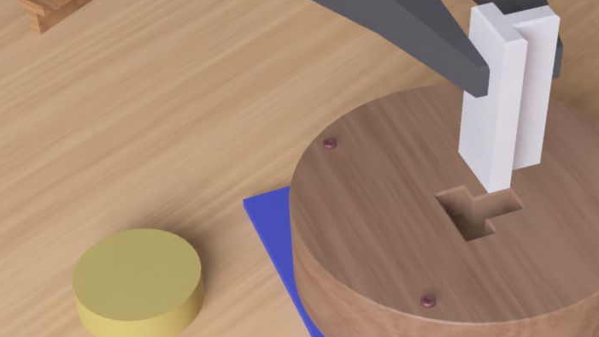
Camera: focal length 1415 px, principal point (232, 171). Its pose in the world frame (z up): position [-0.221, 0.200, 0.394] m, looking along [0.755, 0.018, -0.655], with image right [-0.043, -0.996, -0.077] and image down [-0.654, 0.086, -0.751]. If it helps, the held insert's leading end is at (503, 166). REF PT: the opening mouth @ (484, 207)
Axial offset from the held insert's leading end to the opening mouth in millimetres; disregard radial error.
38.5 mm

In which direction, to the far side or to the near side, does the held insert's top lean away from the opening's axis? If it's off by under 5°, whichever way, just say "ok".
ok

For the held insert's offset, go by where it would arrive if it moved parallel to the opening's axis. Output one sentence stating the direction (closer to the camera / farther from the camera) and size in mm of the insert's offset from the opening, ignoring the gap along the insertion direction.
The insert is 21.2 mm closer to the camera.

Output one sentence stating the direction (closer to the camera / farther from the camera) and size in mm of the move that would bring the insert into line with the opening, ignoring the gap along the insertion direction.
Move it 21.2 mm farther from the camera.

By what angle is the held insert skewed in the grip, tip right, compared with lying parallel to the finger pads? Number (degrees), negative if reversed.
-0.4

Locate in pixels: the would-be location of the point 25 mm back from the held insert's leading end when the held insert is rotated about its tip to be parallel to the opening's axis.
(507, 108)

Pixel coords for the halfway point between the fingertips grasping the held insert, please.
(521, 75)

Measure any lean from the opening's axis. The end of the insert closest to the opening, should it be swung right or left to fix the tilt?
It should be swung right.

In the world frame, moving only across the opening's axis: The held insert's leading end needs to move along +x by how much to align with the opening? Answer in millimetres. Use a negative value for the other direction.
22.0

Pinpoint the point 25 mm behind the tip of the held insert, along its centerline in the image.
(510, 107)

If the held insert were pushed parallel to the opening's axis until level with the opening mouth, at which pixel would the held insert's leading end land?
(498, 248)

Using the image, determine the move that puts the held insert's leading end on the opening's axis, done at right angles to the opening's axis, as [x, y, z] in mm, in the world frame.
[22.0, 1.1, 0.0]

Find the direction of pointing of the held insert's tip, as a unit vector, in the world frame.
[-0.01, 0.04, -1.00]
